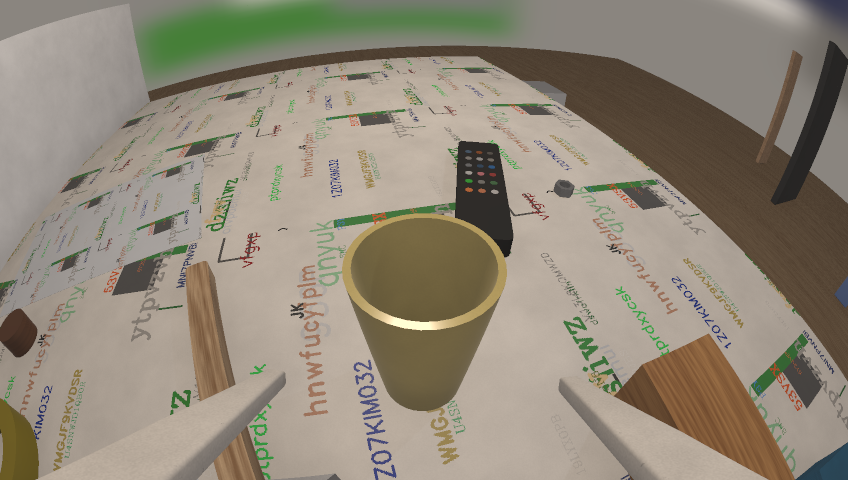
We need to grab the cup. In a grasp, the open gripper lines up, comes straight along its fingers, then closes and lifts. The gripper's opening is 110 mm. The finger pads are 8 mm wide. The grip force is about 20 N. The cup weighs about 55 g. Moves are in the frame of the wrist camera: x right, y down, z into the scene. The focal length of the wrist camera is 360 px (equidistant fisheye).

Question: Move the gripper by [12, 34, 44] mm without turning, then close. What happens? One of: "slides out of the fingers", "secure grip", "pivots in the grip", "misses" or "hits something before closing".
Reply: misses

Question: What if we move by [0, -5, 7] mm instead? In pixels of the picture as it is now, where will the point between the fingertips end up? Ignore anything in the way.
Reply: [421, 369]

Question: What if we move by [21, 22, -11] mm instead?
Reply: [477, 447]

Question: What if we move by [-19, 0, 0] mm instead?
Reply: [373, 387]
